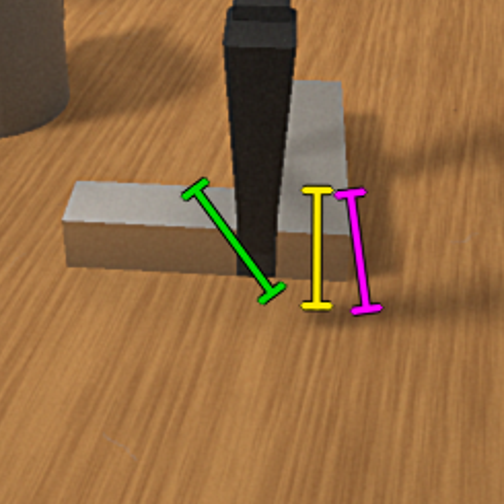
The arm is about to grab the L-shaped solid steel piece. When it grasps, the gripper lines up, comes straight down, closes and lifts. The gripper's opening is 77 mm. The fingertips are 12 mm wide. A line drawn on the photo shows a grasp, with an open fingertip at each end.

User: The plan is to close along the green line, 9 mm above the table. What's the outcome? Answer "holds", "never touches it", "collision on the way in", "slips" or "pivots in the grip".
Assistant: pivots in the grip
